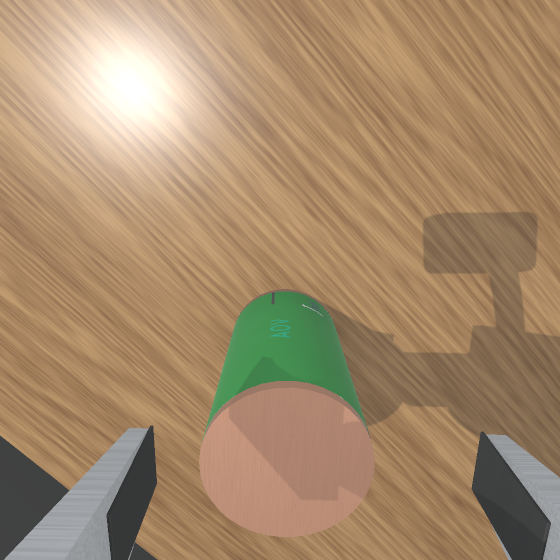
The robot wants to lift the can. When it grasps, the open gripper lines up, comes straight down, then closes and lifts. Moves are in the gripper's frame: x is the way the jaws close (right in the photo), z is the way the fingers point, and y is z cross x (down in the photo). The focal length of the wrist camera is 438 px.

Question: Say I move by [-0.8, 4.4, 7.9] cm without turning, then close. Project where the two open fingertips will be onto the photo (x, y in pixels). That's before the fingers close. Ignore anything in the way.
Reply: [192, 422] and [370, 426]

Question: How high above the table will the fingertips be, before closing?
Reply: 8.9 cm

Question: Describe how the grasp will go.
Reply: It's held firmly, and lifts cleanly.

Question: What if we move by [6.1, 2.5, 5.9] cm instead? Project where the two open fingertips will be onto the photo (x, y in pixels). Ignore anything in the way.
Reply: [355, 415] and [557, 418]

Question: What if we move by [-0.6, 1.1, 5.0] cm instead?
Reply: [179, 391] and [396, 395]
